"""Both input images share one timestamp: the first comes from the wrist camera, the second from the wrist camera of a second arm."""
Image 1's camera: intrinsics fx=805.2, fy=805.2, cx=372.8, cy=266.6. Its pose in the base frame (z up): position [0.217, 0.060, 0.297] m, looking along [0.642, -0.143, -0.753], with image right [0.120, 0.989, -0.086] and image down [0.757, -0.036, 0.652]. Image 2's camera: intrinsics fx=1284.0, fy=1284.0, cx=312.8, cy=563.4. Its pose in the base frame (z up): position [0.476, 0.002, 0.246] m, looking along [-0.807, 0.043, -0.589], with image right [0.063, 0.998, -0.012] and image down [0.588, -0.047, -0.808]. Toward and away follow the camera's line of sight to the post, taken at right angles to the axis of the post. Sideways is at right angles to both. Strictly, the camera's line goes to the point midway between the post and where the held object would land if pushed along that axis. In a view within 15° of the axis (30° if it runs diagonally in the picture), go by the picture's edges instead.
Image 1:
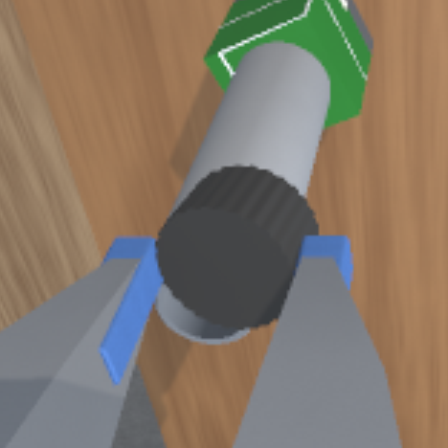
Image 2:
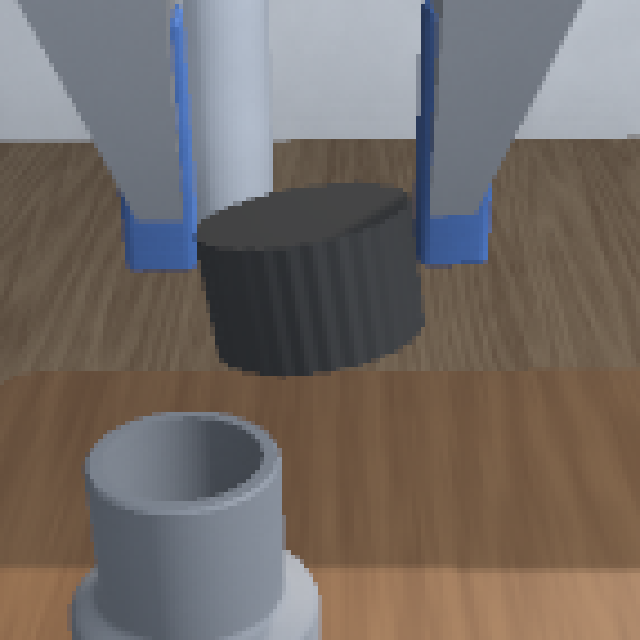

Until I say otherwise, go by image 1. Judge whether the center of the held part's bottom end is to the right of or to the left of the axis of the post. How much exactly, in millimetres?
4.5 mm right
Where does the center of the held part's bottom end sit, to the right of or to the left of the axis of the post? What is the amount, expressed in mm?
4.5 mm right
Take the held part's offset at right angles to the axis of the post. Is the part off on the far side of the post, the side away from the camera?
No
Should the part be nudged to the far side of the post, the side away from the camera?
Yes
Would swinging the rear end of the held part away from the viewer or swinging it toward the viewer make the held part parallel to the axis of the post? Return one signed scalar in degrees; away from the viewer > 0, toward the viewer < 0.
+2
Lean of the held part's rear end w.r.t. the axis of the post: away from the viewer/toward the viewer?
Toward
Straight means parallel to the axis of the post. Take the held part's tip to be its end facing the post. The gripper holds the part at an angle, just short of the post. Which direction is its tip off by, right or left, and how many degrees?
Right, 10 degrees
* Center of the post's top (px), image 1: (204, 310)
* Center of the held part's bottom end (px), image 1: (254, 226)
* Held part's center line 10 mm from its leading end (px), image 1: (236, 252)
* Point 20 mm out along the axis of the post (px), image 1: (181, 374)
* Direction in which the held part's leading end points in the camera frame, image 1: [0.23, -0.56, 0.79]
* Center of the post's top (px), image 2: (182, 457)
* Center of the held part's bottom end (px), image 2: (320, 335)
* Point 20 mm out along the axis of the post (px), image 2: (169, 304)
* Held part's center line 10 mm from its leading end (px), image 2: (309, 264)
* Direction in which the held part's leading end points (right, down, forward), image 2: [0.15, 0.85, 0.50]
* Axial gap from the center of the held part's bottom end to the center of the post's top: 2.7 mm
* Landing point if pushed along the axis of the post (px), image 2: (320, 352)
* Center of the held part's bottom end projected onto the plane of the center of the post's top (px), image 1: (256, 218)
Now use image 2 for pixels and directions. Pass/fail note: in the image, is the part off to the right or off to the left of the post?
Off to the right
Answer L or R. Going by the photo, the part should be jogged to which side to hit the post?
L
